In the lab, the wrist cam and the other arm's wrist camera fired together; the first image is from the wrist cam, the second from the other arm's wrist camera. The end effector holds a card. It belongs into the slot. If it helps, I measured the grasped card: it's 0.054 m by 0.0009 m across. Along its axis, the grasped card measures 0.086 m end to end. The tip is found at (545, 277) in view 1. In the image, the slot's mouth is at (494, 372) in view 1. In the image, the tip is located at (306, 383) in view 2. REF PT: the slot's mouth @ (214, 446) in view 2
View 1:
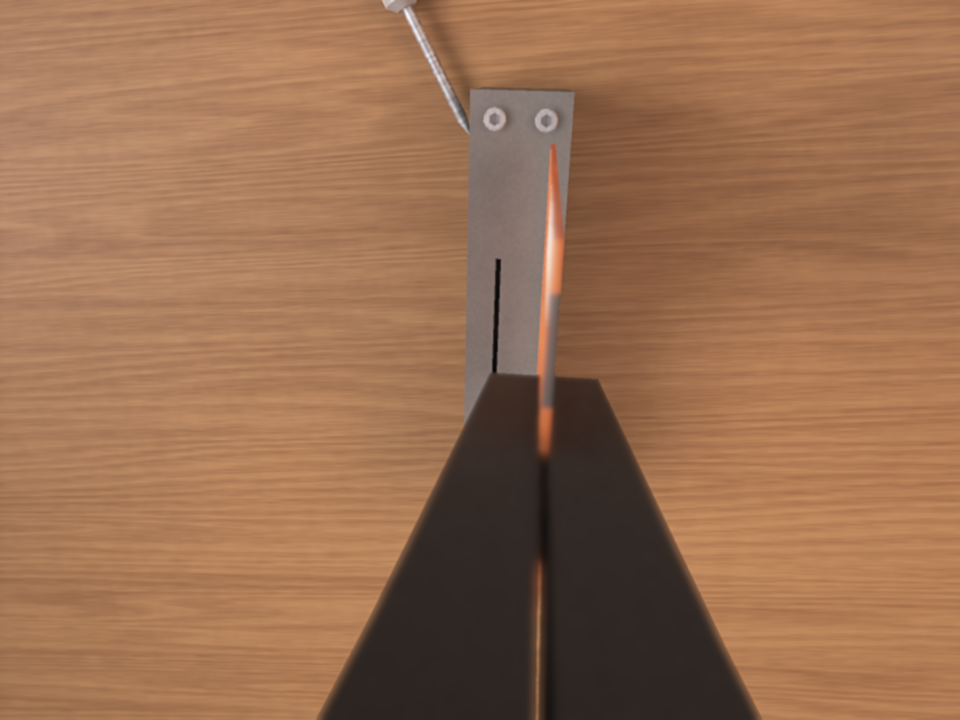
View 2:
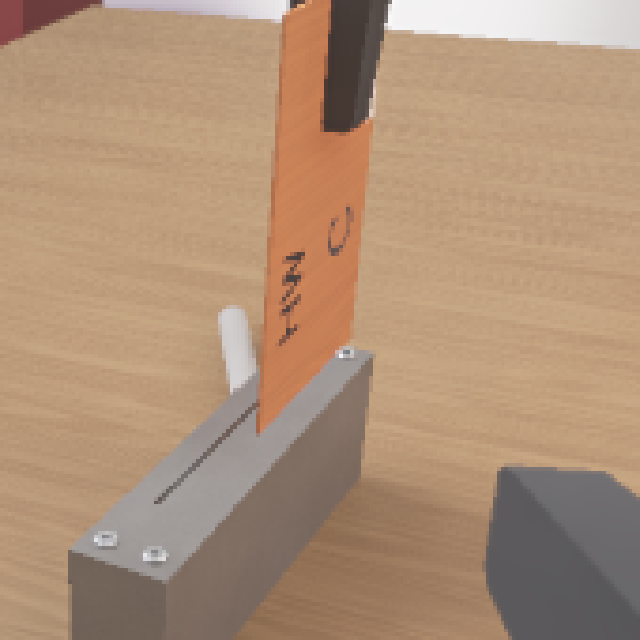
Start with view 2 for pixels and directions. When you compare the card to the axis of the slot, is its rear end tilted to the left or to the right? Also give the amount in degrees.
0.1° left
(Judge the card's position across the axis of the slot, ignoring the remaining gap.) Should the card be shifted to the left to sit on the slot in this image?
Yes
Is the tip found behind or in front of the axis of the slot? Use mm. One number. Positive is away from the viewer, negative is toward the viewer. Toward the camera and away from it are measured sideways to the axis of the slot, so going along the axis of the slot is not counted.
+20
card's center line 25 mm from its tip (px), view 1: (544, 315)
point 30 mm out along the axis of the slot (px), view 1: (483, 433)
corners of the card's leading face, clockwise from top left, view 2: (345, 340), (349, 341), (262, 432), (258, 431)
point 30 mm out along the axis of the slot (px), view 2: (220, 319)
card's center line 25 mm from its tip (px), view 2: (315, 279)
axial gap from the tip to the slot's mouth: 7 mm
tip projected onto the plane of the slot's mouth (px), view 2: (304, 409)
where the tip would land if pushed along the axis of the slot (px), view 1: (545, 269)
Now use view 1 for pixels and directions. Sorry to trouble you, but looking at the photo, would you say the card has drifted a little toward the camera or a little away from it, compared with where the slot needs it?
toward
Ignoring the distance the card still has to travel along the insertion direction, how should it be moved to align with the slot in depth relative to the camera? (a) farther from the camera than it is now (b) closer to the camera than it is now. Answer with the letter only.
a
